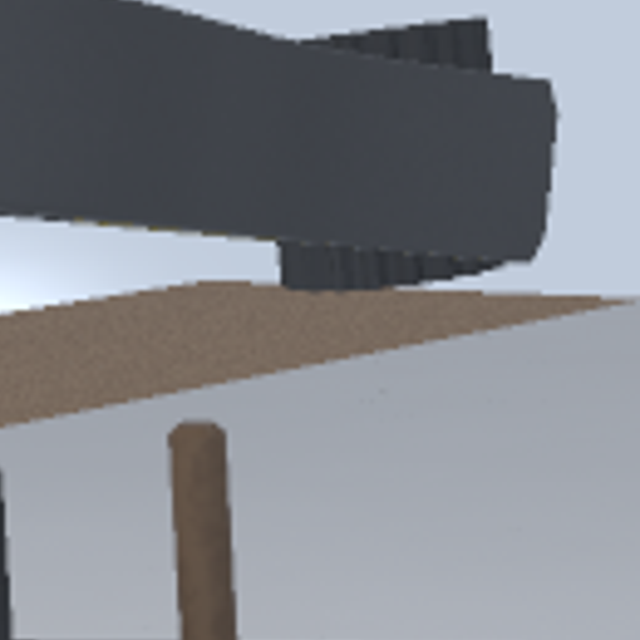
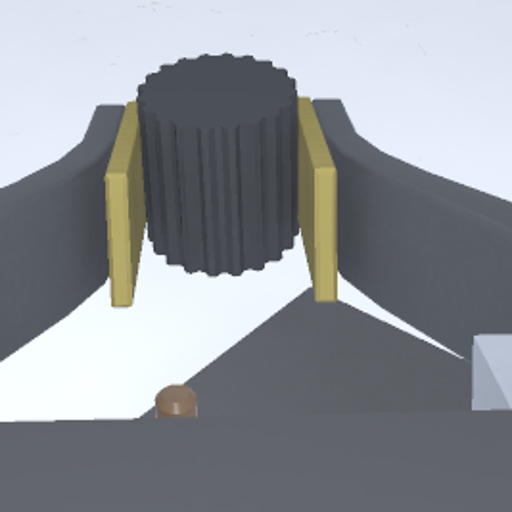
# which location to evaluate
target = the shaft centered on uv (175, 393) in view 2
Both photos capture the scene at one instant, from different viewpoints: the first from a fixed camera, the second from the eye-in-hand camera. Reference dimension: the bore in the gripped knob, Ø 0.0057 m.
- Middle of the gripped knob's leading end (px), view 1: (396,272)
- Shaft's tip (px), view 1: (196,423)
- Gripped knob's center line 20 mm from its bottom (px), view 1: (372,58)
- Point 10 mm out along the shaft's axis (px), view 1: (190,317)
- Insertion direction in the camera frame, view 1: [0.07, 0.99, 0.11]
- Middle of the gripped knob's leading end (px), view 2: (223,228)
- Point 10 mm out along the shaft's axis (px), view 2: (172,328)
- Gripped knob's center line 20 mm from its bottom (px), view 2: (217,104)
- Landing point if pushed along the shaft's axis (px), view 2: (225,304)
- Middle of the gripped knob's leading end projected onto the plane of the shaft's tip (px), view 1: (403,407)
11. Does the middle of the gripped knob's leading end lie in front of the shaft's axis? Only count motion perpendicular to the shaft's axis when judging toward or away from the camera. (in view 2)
No
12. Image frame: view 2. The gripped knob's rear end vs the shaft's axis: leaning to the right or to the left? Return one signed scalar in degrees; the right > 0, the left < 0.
-1.1
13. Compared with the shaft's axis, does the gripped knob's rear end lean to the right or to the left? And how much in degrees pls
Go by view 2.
Left, 1.1°
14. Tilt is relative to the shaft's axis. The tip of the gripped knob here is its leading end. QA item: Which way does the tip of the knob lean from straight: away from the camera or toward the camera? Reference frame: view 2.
The tip leans 3.6° away from the camera.
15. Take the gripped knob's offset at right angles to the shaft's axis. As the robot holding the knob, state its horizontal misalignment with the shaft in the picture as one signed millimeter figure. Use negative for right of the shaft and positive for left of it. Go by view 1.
-19 mm
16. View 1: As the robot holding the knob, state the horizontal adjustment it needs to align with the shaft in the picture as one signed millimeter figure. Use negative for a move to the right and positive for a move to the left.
+19 mm
